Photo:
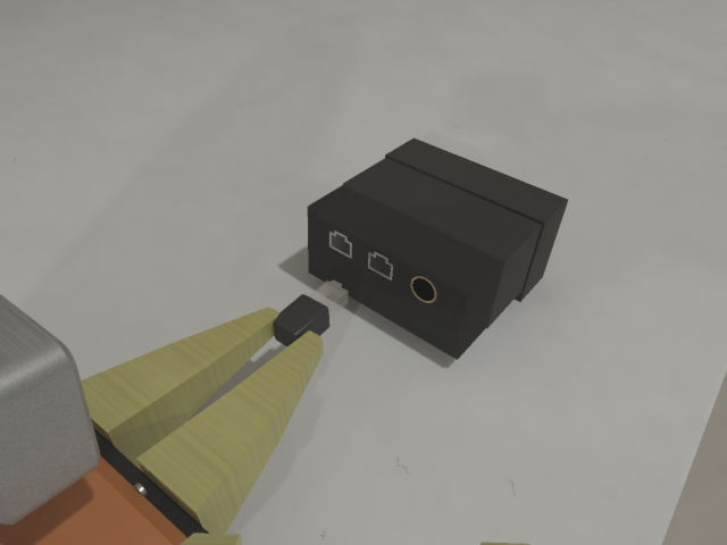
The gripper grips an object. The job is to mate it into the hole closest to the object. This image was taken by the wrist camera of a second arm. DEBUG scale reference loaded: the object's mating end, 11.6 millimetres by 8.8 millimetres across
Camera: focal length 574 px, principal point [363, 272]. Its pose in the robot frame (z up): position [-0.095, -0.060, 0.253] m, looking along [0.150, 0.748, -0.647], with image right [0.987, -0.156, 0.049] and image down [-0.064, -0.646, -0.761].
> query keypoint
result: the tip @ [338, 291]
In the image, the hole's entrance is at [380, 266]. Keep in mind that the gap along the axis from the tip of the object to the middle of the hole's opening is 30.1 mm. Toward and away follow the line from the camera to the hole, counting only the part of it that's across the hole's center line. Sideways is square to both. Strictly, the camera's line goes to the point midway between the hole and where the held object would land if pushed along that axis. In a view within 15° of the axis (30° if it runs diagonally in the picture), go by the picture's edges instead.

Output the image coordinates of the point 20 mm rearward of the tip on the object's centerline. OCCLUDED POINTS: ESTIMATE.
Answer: [308, 316]
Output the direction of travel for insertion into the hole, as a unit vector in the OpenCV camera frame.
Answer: [0.62, -0.48, 0.62]
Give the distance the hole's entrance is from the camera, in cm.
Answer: 27.5 cm
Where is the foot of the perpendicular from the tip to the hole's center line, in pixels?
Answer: [339, 298]
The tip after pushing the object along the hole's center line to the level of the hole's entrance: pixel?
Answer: [379, 259]
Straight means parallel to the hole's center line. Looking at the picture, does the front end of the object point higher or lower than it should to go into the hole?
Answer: higher
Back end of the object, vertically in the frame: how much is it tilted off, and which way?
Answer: 3°, down
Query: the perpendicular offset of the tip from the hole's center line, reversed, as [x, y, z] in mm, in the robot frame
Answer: [0.6, -0.6, -4.0]
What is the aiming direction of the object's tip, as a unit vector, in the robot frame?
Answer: [0.71, 0.70, 0.04]
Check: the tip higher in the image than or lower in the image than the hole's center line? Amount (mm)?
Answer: 2.9 mm higher
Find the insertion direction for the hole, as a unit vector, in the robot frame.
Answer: [0.74, 0.67, 0.00]
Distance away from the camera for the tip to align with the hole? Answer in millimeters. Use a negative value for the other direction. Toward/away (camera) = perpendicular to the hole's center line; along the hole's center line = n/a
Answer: +2.8
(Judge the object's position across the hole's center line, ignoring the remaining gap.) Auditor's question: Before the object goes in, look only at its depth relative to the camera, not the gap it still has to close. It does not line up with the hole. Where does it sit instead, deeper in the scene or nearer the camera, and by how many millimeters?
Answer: Nearer the camera, 2.8 mm
